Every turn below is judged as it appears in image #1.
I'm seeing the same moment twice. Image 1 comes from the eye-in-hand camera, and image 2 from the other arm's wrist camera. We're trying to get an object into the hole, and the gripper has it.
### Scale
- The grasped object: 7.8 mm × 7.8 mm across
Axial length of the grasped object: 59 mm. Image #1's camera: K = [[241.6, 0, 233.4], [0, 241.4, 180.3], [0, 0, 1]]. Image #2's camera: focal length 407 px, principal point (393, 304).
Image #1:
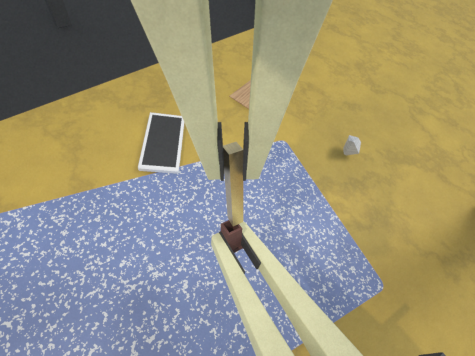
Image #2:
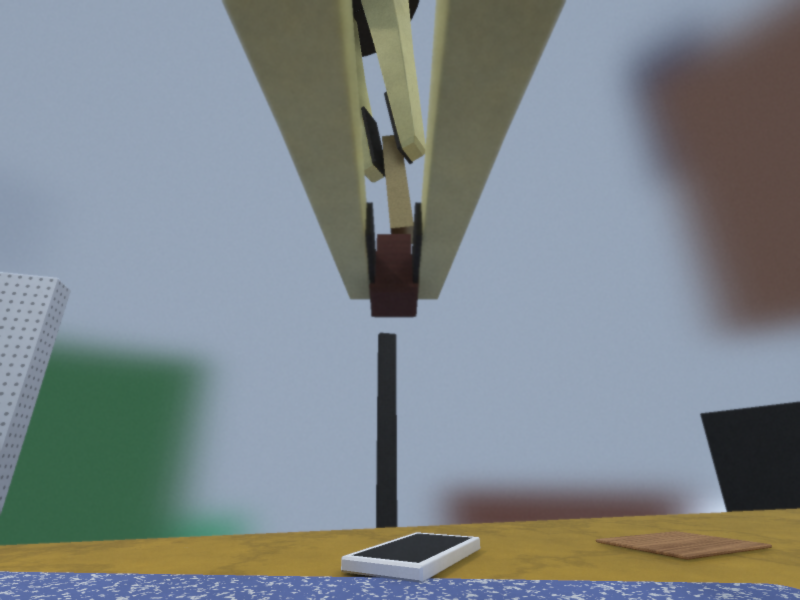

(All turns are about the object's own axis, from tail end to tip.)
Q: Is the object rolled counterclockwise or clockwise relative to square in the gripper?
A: Counterclockwise
